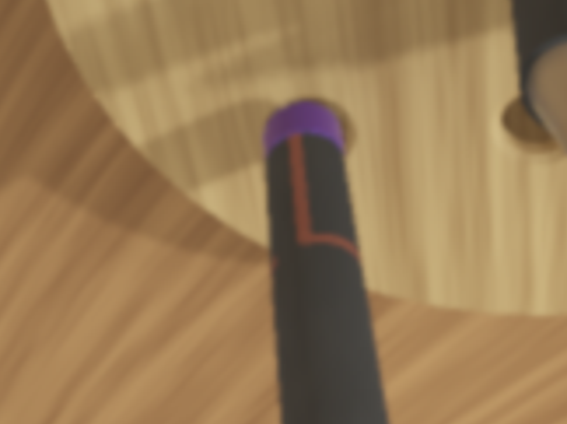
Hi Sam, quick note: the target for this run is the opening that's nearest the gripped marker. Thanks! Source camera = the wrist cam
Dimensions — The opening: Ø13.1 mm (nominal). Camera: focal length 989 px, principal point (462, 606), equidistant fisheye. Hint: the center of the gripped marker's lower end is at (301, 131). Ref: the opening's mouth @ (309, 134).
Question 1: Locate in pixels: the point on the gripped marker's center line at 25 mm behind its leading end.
(310, 217)

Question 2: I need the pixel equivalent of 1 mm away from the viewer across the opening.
4.8

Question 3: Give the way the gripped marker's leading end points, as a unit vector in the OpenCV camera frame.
[-0.17, -0.84, 0.51]

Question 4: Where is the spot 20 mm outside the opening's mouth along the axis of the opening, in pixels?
(295, 199)

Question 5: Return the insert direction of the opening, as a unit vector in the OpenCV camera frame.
[0.00, -0.86, 0.52]

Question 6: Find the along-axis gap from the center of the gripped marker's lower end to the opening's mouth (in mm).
6.5

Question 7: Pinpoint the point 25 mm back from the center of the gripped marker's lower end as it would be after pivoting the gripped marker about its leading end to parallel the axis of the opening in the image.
(281, 220)

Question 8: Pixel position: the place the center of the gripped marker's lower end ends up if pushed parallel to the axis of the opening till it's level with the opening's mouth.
(306, 112)

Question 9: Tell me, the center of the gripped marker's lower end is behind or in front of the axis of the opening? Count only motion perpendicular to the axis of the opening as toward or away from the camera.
in front

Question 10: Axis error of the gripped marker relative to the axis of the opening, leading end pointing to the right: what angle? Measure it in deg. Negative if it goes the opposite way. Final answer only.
-9

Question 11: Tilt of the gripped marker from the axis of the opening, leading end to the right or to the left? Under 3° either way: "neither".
left

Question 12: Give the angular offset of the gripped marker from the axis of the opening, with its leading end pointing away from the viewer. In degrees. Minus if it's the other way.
3
